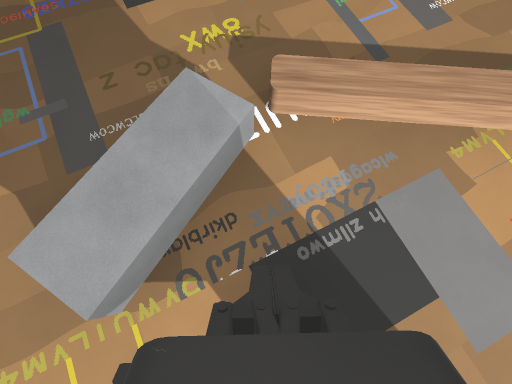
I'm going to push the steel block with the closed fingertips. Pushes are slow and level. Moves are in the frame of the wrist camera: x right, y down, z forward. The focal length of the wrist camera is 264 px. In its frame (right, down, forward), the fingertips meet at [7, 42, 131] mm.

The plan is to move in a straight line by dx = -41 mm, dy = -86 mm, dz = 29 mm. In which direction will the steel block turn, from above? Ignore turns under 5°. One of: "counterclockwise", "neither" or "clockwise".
counterclockwise
